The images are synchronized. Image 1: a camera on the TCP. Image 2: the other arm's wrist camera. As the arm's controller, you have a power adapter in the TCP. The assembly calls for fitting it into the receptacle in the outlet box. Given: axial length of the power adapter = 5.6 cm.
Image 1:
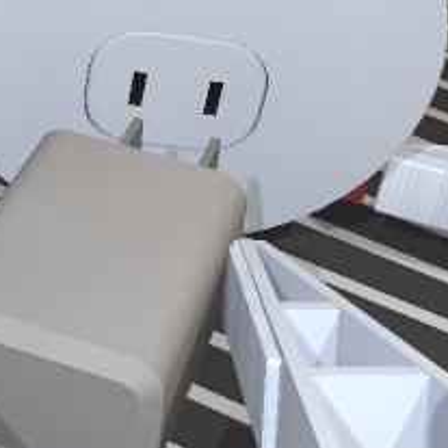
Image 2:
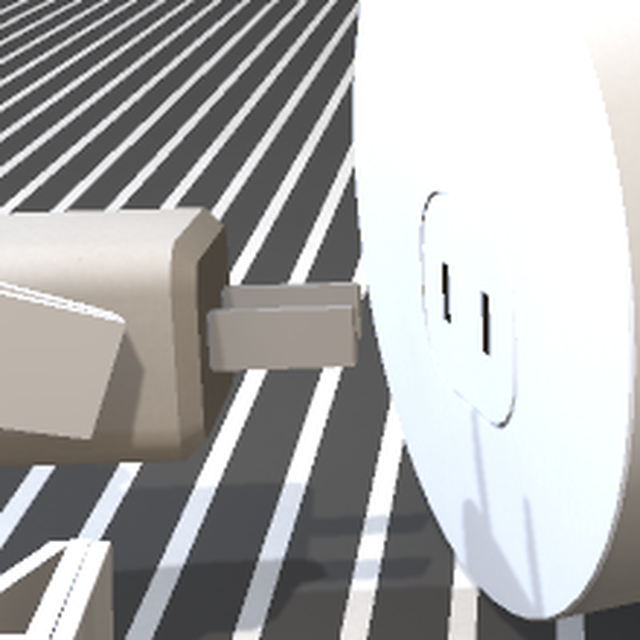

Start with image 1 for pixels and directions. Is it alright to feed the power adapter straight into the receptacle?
Not yet. Tilt the power adapter's rear end 19.0° right and 4.2° away from the camera, pivoting on its tip. Turn it 5.7° clockwise, as seen from its rear end. Then push it straight in.
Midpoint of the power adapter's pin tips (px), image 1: x=176, y=142
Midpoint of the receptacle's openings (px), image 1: x=175, y=93
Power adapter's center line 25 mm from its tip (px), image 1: x=120, y=243
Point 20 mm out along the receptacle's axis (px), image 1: x=177, y=175
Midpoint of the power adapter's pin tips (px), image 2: x=359, y=322
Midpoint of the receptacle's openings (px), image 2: x=465, y=307
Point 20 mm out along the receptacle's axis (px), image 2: x=292, y=333
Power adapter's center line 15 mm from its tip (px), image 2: x=221, y=326
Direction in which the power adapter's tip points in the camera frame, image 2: [1.00, -0.03, 0.04]
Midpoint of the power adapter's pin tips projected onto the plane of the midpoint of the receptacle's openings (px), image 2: x=465, y=307
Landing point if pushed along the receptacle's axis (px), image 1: x=175, y=93
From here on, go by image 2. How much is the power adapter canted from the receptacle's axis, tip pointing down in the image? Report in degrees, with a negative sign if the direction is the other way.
+6.7
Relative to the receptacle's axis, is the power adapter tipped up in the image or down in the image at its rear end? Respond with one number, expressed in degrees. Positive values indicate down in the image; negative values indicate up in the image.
-6.7
